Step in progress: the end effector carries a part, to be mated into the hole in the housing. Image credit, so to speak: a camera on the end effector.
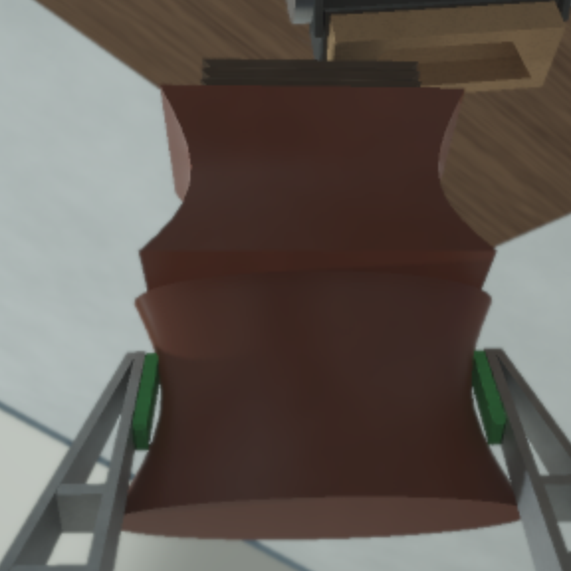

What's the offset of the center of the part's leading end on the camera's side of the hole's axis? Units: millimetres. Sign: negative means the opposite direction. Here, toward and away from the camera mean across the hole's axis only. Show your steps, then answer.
Tip at [308, 73], hole at [445, 65]
Gap along the axis ≈ 1.6 mm
Pushed straight in, it lands at [307, 67]
Its miss has a component of 31.0 px toward the camera
Scale that way ≈ 3.14 px/mm
Offset = 31.0 / 3.14 = 9.9 mm
So: 9.9
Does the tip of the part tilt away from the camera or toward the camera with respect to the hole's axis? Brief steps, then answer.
Tip at [308, 73]
50 mm back along its center line: [315, 294]
If it were straight, that would be at [347, 299]
The difference has a component of 10.0 px toward the camera
At about 2.74 px/mm, that's 10.0 / 2.74 = 3.6 mm
Its back end leans asin(3.6 / 50) = 4° that way, so its tip points away from the camera
So: away
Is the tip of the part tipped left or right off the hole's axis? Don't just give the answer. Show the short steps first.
Tip at [308, 73]
50 mm back along its center line: [315, 294]
If it were straight, that would be at [347, 299]
The difference has a component of 27.9 px left
At about 6.05 px/mm, that's 27.9 / 6.05 = 4.6 mm
Its back end leans asin(4.6 / 50) = 5° that way, so its tip points right
So: right
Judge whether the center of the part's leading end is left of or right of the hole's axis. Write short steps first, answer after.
Tip at [308, 73], hole at [445, 65]
Gap along the axis ≈ 1.6 mm
Pushed straight in, it lands at [307, 67]
Its miss has a component of 134.2 px left
Scale that way ≈ 4.87 px/mm
Offset = 134.2 / 4.87 = 27.6 mm
So: left
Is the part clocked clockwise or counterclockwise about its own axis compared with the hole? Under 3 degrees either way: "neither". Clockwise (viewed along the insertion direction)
neither
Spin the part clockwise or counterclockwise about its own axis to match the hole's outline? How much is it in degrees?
0 degrees
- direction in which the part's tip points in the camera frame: [-0.03, -0.77, 0.64]
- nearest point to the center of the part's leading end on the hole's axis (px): [446, 71]
